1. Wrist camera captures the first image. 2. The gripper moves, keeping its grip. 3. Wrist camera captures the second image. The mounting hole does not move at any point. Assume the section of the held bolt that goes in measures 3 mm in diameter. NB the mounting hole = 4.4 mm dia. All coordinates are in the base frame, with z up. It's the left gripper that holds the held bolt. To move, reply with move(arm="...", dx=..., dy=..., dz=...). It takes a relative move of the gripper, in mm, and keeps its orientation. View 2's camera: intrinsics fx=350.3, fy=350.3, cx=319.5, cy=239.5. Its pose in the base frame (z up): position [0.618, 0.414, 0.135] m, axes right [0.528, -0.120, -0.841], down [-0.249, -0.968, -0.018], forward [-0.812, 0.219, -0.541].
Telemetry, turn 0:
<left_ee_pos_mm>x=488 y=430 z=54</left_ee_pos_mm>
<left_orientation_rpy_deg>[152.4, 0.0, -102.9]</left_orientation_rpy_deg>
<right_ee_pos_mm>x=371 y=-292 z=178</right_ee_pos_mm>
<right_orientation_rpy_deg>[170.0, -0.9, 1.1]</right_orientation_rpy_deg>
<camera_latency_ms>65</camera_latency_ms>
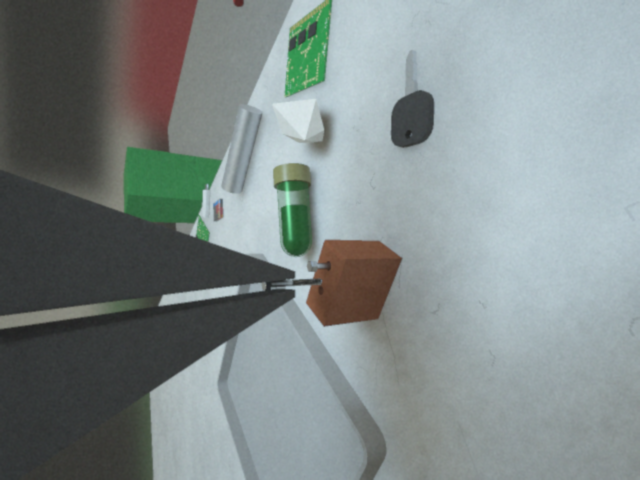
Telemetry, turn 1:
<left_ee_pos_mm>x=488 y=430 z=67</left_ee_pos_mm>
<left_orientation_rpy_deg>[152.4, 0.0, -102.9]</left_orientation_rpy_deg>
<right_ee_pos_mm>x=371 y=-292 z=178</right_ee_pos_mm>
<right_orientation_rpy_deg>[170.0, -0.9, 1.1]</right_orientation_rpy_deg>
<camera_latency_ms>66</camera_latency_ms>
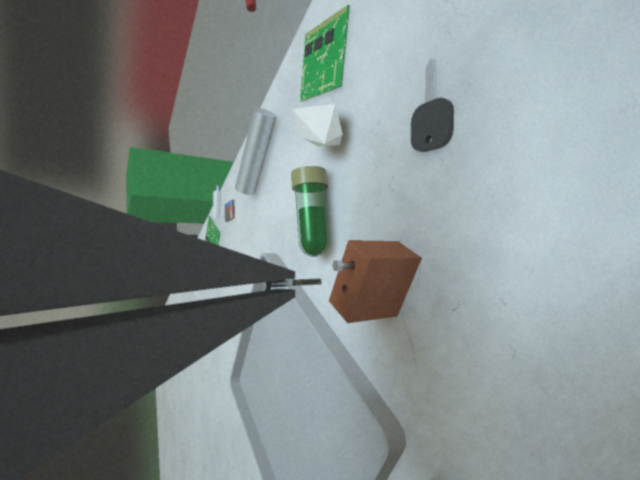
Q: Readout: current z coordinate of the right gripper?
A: 178 mm

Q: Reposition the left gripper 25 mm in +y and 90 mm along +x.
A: move(arm="left", dx=90, dy=25, dz=0)
